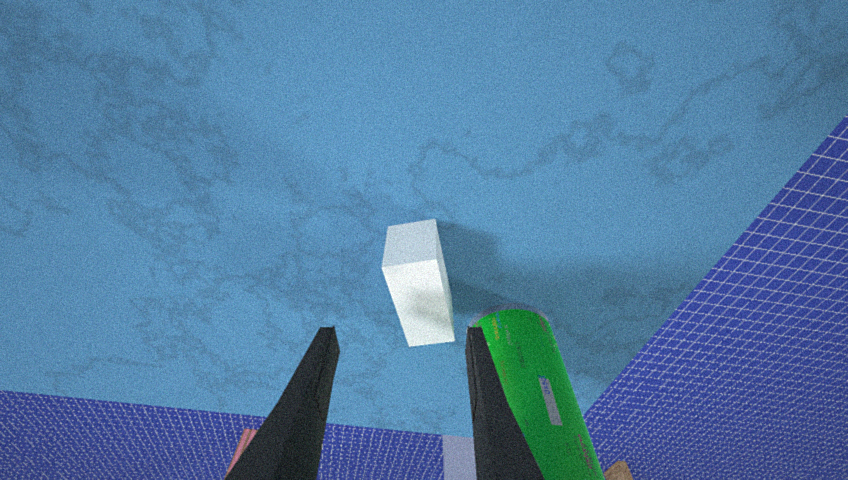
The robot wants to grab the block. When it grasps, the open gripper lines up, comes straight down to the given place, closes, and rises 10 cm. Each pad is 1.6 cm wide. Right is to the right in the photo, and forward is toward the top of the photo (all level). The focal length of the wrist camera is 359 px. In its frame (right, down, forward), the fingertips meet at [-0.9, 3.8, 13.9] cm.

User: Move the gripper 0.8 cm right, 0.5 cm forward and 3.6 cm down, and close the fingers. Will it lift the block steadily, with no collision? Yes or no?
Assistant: Yes

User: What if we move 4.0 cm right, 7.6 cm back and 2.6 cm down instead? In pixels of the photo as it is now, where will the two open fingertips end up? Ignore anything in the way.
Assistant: [434, 386] and [522, 387]

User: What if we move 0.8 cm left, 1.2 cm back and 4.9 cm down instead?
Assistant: [345, 277] and [441, 277]
